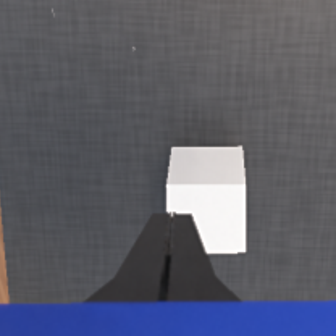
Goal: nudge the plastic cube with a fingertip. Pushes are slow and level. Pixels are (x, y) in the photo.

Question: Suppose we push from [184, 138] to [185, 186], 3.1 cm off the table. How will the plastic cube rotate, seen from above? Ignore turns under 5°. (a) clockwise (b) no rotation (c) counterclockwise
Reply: c
